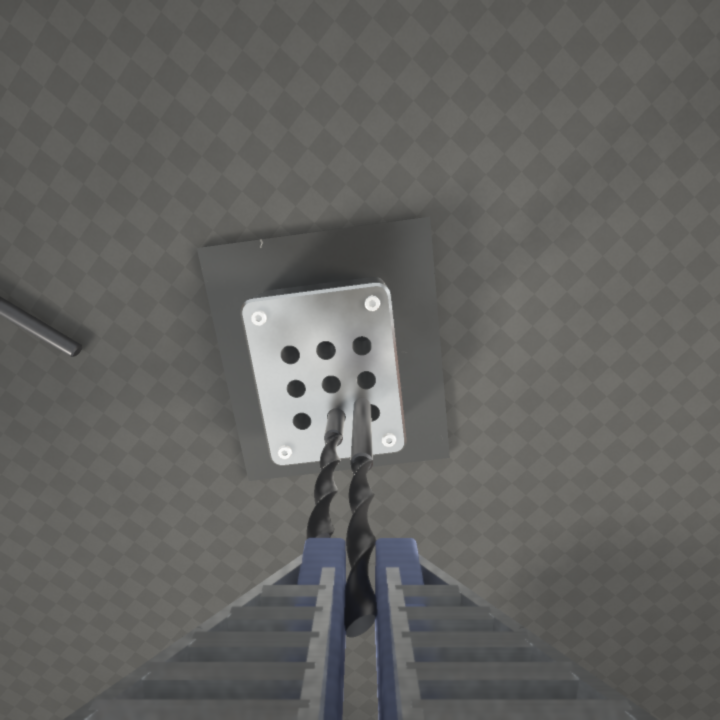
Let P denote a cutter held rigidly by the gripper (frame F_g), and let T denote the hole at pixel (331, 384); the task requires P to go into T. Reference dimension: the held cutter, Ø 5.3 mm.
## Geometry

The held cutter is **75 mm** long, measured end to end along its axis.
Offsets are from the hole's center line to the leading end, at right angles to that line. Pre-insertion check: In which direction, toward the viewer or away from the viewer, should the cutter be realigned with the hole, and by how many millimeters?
Toward the viewer, 5.7 mm
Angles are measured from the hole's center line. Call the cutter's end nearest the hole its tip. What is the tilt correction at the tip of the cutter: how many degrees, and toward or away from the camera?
2° away from the camera
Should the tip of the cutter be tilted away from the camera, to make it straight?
Yes
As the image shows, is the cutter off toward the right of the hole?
Yes
